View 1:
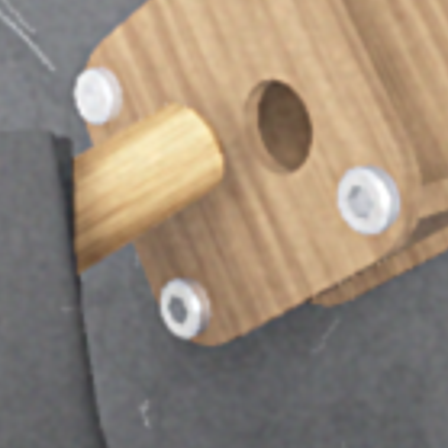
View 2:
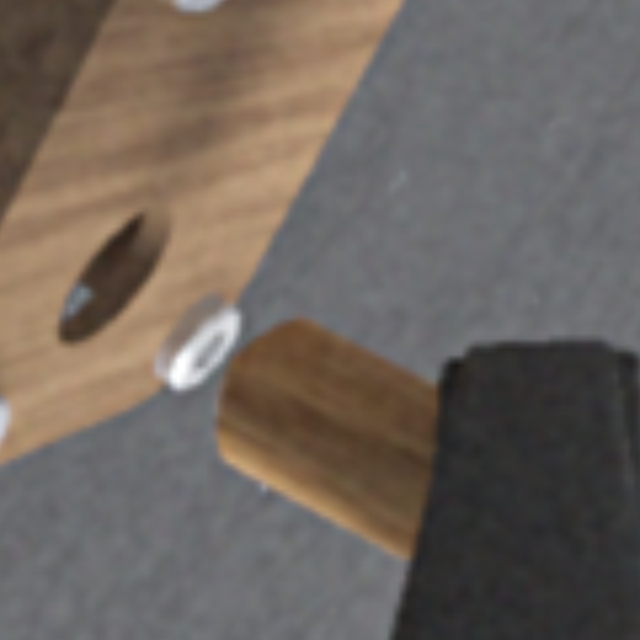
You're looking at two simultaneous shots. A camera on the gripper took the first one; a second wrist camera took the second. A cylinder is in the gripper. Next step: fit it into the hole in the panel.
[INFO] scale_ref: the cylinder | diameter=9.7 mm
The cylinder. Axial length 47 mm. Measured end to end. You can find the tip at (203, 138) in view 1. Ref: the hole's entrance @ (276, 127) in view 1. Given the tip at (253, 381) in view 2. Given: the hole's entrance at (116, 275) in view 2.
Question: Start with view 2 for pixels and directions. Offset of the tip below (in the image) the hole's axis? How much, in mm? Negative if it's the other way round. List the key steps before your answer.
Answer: Tip at (253, 381), hole at (116, 275)
Gap along the axis ≈ 10.8 mm
Pushed straight in, it lands at (116, 281)
Its miss has a component of 5.4 px down in the image
Scale that way ≈ 16.71 px/mm
Offset = 5.4 / 16.71 = 0.3 mm
Answer: 0.3
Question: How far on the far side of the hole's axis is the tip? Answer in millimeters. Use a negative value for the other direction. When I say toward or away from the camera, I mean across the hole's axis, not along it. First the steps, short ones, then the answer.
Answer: View 2: tip at (253, 381), hole at (116, 275)
View 1: tip at (203, 138), hole at (276, 127)
Let g be the gap along the axis, d the offset away from view 2's camera, and s the offset downward in view 2
s ≈ 0.3 mm
In view 2 it looks 10.3 mm out along the axis: 0.94 g + 0.35 d = 10.3
In view 1 it looks -0.5 mm across the axis (down is positive): -0.98 d + 0.19 s = -0.5
Solving: g = 10.7 mm, d = 0.6 mm
Answer: 0.6
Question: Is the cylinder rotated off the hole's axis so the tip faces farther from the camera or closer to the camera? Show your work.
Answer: If it were straight, the cylinder would be seen about 73° from end-on
It's seen about 55° from end-on
Its rear end leans 73 - 55 = 18° closer to the camera, so its tip points farther from the camera
Answer: Farther
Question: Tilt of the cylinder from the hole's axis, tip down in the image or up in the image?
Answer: Down
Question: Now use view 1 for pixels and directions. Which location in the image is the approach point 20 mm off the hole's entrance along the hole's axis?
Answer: (131, 159)
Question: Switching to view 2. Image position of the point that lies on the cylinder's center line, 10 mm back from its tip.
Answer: (378, 448)
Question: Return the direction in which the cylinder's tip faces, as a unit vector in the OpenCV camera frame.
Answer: [-0.82, -0.34, 0.46]
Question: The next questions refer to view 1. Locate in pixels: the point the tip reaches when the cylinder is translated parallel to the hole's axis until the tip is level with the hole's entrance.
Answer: (278, 121)
